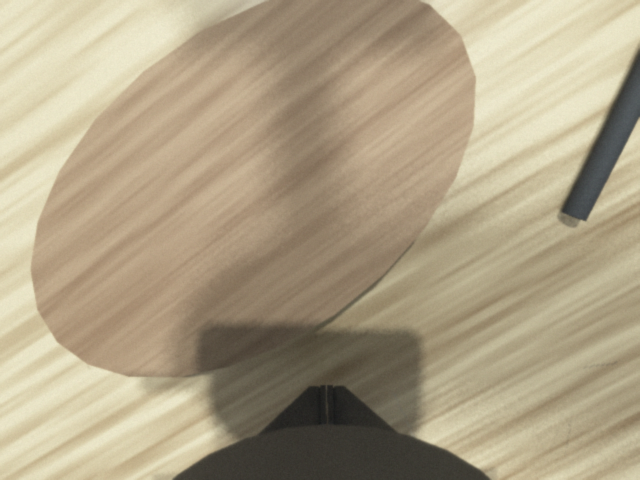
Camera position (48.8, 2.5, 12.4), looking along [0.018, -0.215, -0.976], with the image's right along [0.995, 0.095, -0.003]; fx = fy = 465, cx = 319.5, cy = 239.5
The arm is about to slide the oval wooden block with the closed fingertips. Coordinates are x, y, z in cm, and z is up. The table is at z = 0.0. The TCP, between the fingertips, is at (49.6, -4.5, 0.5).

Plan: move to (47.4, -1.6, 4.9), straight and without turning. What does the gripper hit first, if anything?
Nothing
